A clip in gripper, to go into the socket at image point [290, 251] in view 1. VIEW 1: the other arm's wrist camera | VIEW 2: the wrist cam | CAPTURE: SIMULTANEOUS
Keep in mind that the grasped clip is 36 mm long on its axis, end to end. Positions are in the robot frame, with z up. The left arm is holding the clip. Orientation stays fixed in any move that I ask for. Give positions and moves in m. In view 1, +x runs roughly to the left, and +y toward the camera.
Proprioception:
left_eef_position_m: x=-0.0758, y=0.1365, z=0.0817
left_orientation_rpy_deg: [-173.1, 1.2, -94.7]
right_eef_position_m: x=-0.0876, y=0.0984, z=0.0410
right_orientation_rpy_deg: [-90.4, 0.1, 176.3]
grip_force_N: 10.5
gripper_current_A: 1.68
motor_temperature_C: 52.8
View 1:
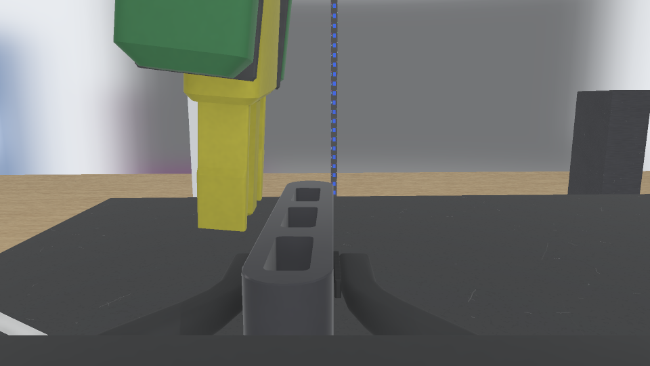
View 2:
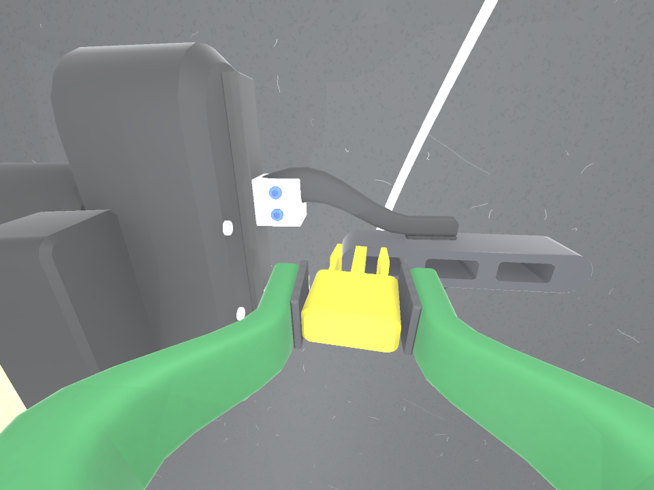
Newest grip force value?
10.5 N
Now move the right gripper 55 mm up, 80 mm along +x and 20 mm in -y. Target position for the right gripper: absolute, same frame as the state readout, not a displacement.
x=-0.0076, y=0.0784, z=0.0960
